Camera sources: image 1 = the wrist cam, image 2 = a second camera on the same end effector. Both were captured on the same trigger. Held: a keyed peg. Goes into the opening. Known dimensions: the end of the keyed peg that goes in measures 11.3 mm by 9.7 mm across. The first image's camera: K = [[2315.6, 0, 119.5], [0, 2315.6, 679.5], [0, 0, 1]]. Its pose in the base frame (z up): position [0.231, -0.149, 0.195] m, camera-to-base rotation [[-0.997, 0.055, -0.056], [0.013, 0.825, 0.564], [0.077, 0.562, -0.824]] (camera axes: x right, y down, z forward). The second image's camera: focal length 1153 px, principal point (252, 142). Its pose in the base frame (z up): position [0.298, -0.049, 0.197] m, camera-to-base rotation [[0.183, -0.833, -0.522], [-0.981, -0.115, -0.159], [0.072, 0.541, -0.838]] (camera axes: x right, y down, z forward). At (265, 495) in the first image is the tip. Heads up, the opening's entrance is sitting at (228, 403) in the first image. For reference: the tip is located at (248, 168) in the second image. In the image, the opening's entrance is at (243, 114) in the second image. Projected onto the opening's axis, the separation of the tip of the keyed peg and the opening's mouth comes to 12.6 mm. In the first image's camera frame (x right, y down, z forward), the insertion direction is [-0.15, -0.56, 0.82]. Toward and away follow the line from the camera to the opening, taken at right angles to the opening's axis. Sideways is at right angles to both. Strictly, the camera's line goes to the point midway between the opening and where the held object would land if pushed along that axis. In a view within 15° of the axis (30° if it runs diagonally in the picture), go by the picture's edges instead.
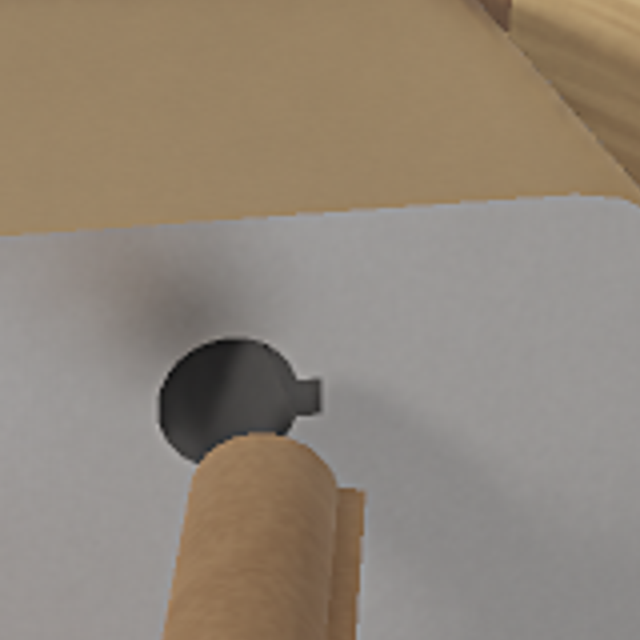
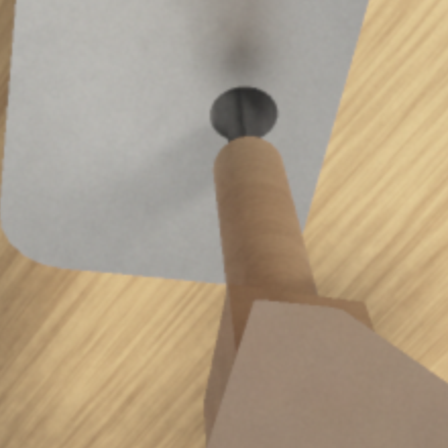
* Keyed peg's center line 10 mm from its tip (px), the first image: (253, 581)
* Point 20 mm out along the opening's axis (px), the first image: (289, 552)
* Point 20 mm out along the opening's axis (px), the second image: (251, 202)
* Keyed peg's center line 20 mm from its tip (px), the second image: (260, 231)
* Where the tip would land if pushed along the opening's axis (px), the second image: (243, 114)
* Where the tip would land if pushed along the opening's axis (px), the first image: (228, 404)
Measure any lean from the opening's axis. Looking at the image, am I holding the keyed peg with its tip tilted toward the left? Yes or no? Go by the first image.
No
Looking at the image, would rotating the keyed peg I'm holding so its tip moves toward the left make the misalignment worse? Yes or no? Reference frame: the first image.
No
